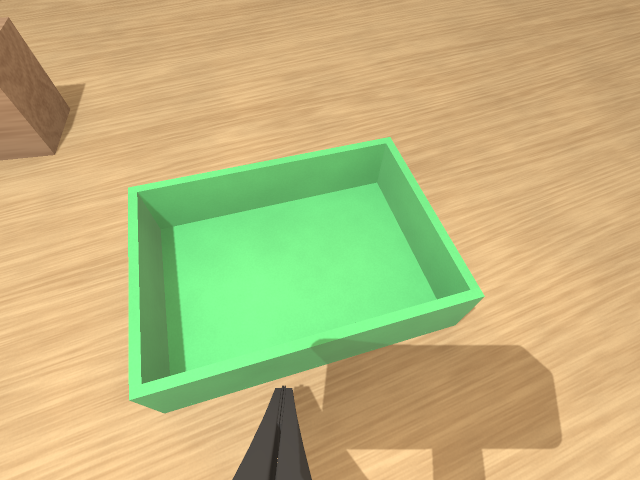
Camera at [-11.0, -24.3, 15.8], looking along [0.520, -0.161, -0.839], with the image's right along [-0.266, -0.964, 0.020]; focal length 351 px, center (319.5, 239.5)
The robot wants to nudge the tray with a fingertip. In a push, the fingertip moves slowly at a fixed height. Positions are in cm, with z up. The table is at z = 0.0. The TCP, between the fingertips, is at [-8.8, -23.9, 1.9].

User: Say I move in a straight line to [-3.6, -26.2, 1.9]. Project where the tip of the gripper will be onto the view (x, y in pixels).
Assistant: [310, 264]

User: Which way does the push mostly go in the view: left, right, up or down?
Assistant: up

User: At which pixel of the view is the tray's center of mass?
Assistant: [293, 262]

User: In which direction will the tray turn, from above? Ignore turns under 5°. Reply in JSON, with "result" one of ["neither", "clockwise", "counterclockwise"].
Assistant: {"result": "counterclockwise"}

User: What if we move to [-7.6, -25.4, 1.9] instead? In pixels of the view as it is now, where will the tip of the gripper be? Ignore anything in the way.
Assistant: [316, 357]

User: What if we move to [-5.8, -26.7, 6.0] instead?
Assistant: [340, 256]

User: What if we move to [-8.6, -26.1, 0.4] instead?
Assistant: [338, 385]

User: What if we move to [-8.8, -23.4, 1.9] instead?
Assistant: [270, 403]

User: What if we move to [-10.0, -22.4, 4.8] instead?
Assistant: [232, 445]
